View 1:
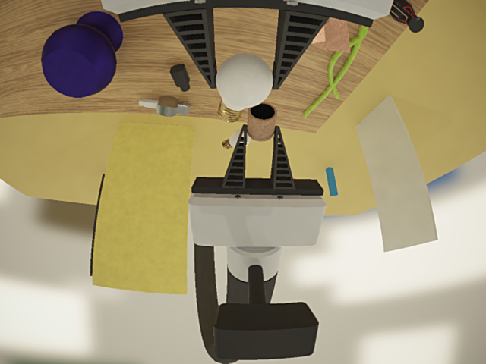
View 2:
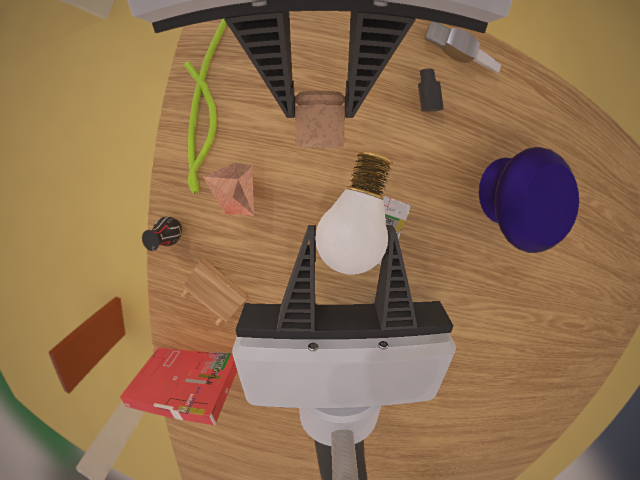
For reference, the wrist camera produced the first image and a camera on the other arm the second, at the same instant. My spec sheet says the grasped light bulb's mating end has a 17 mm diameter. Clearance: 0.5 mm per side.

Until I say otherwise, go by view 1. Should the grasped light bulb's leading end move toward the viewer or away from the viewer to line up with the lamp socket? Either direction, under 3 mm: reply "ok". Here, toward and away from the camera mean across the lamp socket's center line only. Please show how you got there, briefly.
View 1: leading end at [229, 112], lamp socket at [262, 111]
View 2: leading end at [375, 157], lamp socket at [320, 145]
Let g be the gap along the axis, d the offset away from view 1's camera, and s the offset to the right in view 1
s ≈ -23.7 mm
In view 1 it looks -3.4 mm out along the axis: 0.75 g + 0.66 d + 0.07 s = -3.4
In view 2 it looks 4.5 mm out along the axis: 1.0 g - 0.1 d = 4.5
Solving: g = 3.8 mm, d = -7.0 mm
Final answer: Away
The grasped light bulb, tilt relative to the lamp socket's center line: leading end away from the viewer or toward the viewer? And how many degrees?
15° away
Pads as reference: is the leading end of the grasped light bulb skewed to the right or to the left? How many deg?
16° left
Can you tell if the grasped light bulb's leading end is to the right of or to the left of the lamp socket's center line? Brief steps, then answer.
Leading end at [229, 112], lamp socket at [262, 111]
Gap along the axis ≈ 3.9 mm
Pushed straight in, it lands at [229, 116]
Its miss has a component of 33.2 px to the left
Scale that way ≈ 1.4 px/mm
Offset = 33.2 / 1.4 = 23.7 mm
Final answer: Left
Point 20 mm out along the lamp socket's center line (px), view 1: [265, 89]
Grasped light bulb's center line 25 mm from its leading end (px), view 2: [359, 212]
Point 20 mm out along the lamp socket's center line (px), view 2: [320, 189]
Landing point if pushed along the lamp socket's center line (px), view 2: [376, 148]
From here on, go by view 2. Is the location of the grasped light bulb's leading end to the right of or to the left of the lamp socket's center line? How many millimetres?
24.4 mm right
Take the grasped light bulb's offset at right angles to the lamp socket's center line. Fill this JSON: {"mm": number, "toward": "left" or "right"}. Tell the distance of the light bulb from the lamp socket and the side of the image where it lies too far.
{"mm": 24.4, "toward": "right"}
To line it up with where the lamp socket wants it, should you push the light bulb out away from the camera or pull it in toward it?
Push out
